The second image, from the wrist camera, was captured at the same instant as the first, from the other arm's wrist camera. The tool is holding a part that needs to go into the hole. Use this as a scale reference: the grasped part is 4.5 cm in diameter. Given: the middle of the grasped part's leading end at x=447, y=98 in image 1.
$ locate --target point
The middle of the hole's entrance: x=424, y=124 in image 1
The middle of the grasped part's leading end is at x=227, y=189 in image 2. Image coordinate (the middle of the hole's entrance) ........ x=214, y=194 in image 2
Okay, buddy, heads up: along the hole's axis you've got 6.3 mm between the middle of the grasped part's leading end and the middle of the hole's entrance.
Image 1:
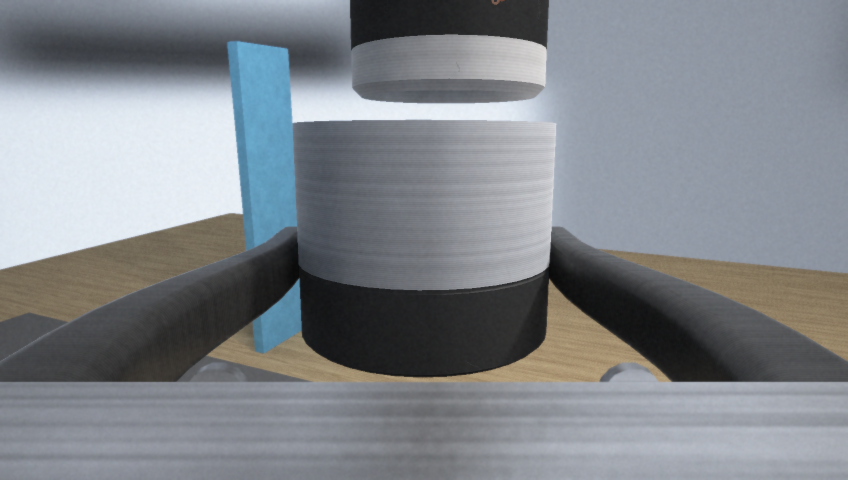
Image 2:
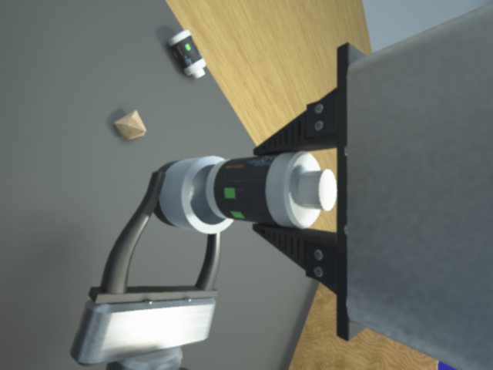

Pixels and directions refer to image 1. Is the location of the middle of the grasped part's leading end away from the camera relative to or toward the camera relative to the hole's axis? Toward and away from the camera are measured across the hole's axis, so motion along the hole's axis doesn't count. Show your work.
Image 1: leading end at x=447, y=98, hole at x=424, y=124
Image 2: leading end at x=227, y=189, hole at x=214, y=194
Let g be the gap along the axis, d the offset away from image 1's camera, and s the offset to the right in image 1
s ≈ 5.5 mm
In image 1 it looks 6.1 mm out along the axis: 1.0 g - 0.03 d = 6.1
In image 2 it looks -4.6 mm across the axis (down is positive): -0.97 d + 0.26 s = -4.6
Solving: g = 6.3 mm, d = 6.2 mm
=> Away
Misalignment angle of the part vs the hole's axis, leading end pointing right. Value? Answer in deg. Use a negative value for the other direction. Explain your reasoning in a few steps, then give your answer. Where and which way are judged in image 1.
Leading end at x=447, y=98
10 mm back along its center line: x=448, y=53
If it were straight, that would be at x=448, y=53
The difference has a component of 0.0 px right
At about 4.27 px/mm, that's 0.0 / 4.27 = 0.0 mm
Its rear end leans asin(0.0 / 10) = 0° that way
=> 0
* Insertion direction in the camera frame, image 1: [0.00, 0.98, 0.19]
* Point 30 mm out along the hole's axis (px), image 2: x=243, y=195
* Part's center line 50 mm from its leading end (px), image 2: x=282, y=189
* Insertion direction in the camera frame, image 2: [-0.74, 0.01, 0.67]
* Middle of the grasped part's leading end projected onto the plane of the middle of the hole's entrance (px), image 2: x=221, y=189
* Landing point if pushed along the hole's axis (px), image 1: x=447, y=124
